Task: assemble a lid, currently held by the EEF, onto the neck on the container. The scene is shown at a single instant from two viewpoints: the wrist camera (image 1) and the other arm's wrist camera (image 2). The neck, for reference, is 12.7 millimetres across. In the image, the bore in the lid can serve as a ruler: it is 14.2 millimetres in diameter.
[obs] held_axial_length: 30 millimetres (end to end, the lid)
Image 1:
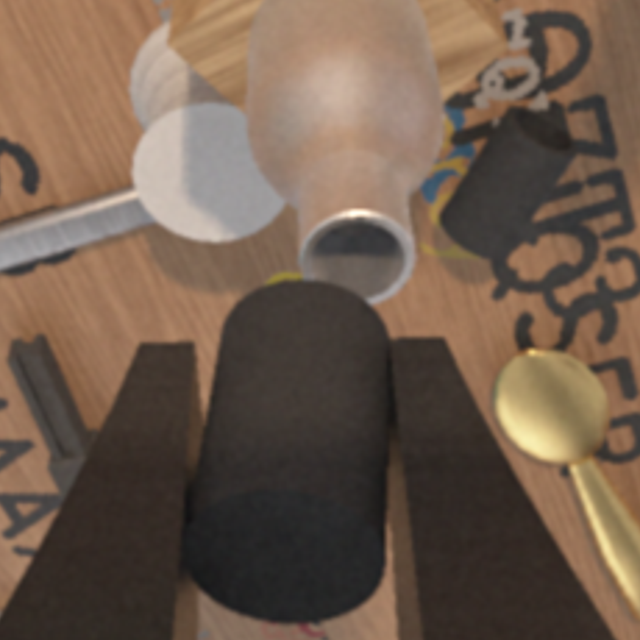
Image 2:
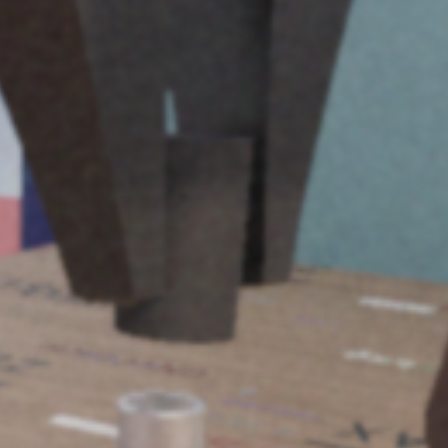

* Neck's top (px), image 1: [357, 261]
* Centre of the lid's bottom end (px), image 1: [305, 345]
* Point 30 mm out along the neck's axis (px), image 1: [374, 449]
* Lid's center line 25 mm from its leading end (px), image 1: [287, 521]
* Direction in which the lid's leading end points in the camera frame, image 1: [0.08, -0.64, 0.76]
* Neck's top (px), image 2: [160, 402]
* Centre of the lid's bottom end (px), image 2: [173, 333]
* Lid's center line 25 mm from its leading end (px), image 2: [187, 167]
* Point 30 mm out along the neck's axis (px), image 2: [167, 202]
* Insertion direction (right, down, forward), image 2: [0.00, 0.98, 0.22]
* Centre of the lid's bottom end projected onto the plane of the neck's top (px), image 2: [171, 390]
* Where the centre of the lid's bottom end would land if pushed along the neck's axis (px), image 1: [304, 296]
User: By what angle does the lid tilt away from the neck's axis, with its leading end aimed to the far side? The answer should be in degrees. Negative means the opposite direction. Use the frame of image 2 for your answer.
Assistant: -5
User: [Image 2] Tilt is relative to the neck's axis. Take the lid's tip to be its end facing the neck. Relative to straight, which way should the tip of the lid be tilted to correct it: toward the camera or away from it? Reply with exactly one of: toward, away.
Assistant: away
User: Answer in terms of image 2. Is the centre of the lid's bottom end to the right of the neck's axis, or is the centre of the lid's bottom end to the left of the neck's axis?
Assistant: Right
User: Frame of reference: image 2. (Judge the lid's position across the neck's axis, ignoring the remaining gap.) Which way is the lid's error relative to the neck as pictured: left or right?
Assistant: Right
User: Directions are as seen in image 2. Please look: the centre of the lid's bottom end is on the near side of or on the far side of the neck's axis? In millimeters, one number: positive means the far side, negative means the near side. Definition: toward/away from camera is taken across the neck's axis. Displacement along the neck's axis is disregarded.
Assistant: +7.3
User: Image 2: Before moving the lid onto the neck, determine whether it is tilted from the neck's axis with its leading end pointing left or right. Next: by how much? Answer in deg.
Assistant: Left, 3°
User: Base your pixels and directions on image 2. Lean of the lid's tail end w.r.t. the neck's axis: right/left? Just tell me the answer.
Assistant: Right
